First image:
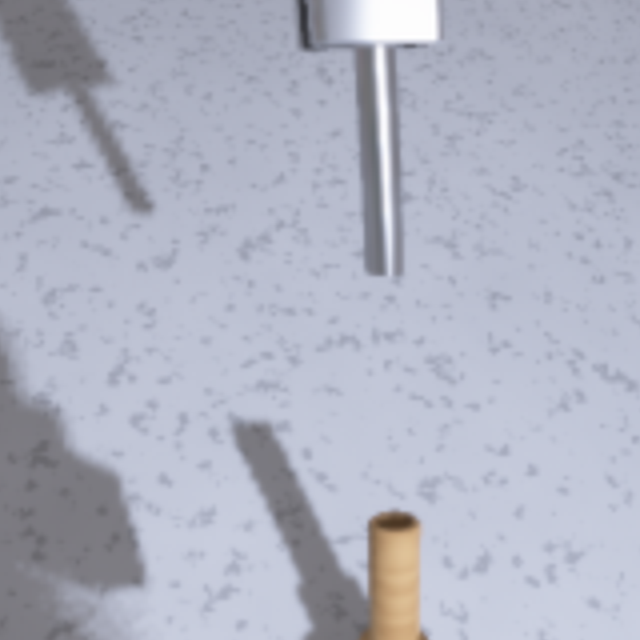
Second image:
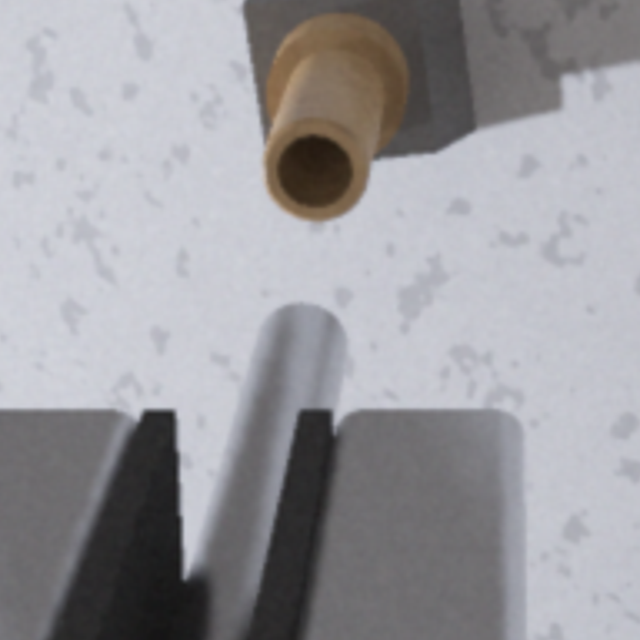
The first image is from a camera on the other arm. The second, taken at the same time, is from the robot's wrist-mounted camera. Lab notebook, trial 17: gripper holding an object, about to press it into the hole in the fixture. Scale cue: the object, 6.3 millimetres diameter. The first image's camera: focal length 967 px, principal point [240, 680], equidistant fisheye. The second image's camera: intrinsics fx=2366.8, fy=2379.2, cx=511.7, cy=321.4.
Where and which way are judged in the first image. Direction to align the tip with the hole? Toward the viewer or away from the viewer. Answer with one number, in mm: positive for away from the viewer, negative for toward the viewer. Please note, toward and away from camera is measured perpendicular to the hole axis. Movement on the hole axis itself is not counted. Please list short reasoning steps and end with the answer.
The first image: tip at [384, 272], hole at [394, 521]
The second image: tip at [302, 346], hole at [314, 171]
Let g be the gap along the axis, d the offset away from the first image's camera, and s the offset to the right in the first image
s ≈ -0.9 mm
In the first image it looks 39.7 mm out along the axis: 0.9 g + 0.44 d = 39.7
In the second image it looks 2.4 mm across the axis (right is positive): 0.99 d + 0.12 s = 2.4
Solving: g = 42.9 mm, d = 2.5 mm
Answer: -2.5
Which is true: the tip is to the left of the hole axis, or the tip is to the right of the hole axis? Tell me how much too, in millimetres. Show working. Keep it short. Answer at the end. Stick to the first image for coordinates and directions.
Tip at [384, 272], hole at [394, 521]
Gap along the axis ≈ 43.1 mm
Pushed straight in, it lands at [389, 514]
Its miss has a component of 4.9 px to the left
Scale that way ≈ 5.73 px/mm
Offset = 4.9 / 5.73 = 0.9 mm
Answer: left, 0.9 mm
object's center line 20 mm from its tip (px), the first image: [379, 148]
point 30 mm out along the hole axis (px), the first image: [392, 354]
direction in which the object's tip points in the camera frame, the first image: [0.08, 0.81, 0.58]
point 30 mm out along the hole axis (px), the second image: [282, 288]
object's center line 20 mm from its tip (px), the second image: [274, 464]
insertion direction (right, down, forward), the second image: [0.00, -0.34, 0.94]
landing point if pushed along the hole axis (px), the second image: [345, 166]
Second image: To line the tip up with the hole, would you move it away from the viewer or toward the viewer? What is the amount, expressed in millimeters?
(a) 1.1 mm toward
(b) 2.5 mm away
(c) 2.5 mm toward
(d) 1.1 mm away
d
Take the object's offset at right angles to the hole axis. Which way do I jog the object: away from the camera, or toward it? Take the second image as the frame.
away
